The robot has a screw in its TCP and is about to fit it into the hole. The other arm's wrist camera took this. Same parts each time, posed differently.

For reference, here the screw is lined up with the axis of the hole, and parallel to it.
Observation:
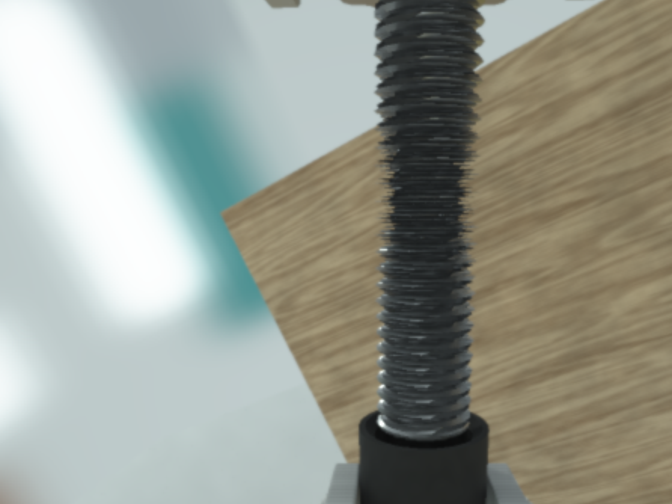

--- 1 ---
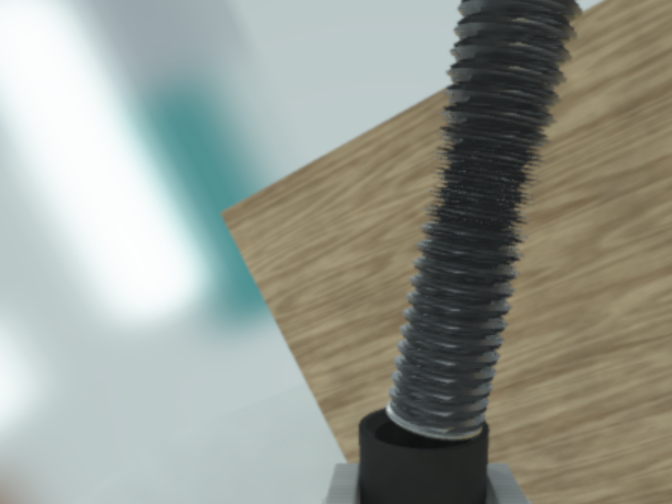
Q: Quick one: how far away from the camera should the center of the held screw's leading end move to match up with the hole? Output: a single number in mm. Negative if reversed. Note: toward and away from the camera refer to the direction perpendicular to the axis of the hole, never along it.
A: 7.4

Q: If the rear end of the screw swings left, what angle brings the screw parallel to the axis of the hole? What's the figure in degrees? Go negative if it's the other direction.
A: 10
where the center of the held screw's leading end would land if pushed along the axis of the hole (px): (433, 439)

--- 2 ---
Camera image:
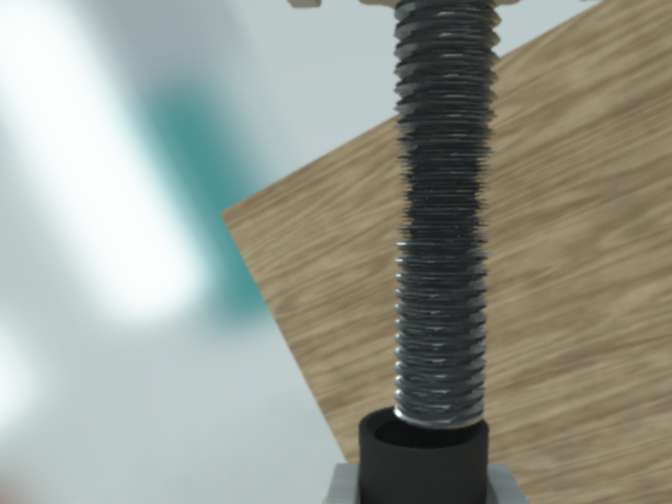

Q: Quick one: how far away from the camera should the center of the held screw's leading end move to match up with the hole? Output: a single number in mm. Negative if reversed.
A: -3.8

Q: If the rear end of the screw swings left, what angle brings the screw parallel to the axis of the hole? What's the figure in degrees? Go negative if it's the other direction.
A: 0
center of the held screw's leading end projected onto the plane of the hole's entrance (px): (438, 419)

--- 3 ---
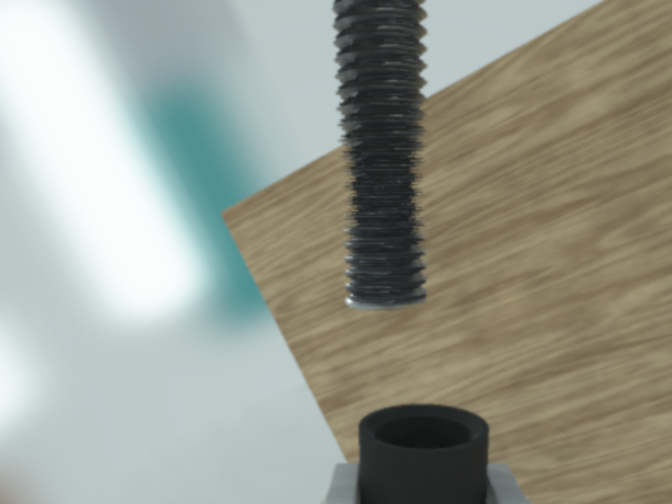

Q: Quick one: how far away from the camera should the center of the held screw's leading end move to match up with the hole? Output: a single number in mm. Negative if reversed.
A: -20.9

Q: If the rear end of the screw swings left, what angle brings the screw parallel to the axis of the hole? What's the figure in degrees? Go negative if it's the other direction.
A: -1
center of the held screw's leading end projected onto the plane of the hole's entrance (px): (386, 393)

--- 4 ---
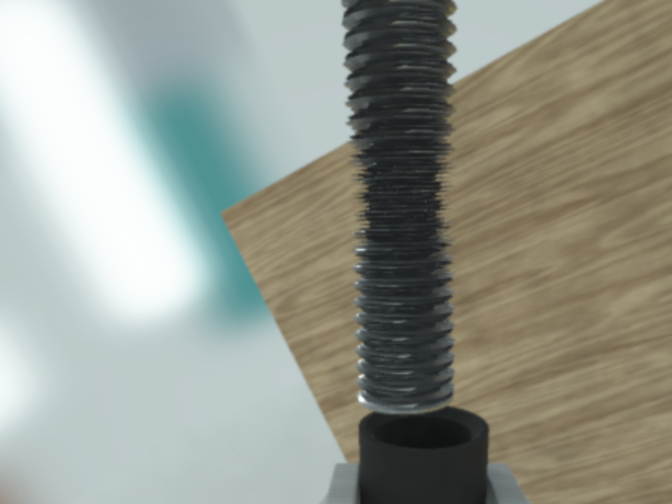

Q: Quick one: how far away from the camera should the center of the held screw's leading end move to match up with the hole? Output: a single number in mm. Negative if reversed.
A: 4.7

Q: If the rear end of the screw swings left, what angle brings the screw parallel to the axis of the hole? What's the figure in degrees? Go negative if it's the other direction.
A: -1
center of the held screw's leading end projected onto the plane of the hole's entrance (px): (405, 433)

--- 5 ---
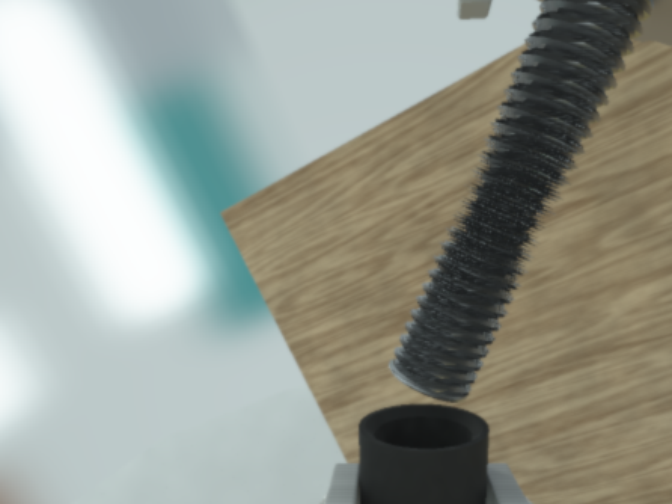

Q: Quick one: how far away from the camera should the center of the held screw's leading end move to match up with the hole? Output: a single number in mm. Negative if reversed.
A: -11.4

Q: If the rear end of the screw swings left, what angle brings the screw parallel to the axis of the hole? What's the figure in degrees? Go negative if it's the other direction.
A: 22
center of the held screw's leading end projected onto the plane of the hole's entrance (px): (426, 407)

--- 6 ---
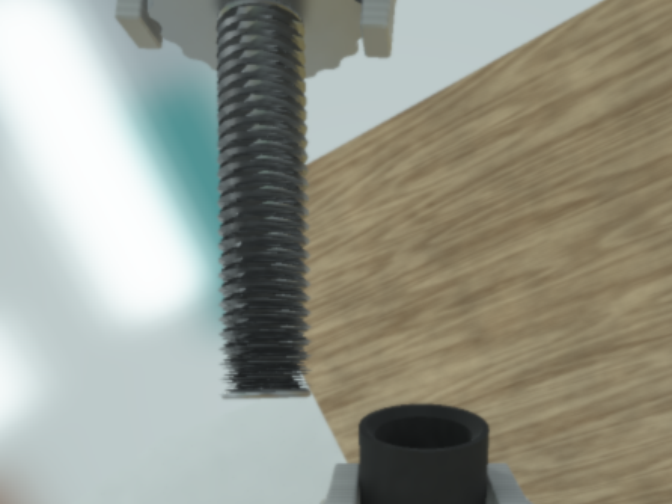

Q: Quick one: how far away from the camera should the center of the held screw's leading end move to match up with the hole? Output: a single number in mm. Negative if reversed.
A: -6.7
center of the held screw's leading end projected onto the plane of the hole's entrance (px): (267, 418)

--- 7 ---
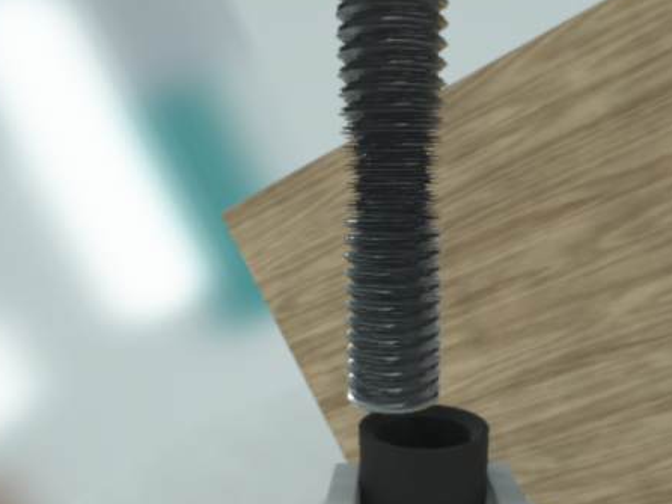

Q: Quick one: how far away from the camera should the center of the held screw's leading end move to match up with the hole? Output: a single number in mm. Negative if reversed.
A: -0.6

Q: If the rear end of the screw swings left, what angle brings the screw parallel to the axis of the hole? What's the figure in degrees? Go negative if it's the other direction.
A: 0
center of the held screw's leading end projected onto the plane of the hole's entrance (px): (393, 423)
